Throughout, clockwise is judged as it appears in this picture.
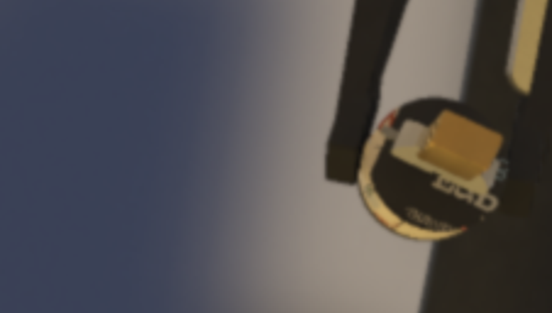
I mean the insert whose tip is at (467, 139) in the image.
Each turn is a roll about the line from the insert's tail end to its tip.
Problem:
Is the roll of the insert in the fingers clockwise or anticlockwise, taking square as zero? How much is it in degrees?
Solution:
13.0 deg clockwise
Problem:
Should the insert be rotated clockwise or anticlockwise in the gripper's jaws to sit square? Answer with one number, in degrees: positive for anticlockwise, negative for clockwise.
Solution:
13.0
